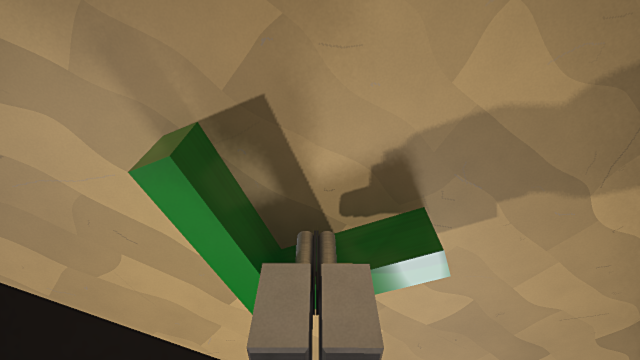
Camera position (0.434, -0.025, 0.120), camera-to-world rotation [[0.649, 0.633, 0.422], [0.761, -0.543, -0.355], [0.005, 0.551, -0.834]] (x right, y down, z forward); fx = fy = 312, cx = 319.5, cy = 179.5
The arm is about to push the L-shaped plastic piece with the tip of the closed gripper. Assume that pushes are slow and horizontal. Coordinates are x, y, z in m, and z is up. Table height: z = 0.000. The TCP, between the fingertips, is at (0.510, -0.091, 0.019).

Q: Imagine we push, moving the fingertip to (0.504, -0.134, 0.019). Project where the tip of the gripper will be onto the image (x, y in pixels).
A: (241, 277)

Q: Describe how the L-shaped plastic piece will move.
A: It slides along with almost no turn.

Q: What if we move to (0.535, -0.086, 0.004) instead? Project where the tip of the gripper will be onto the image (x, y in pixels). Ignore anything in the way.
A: (355, 244)

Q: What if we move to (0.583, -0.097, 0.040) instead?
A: (403, 359)

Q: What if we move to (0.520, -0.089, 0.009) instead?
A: (333, 237)

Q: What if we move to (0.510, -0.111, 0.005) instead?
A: (286, 241)

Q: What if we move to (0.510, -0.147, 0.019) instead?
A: (233, 294)
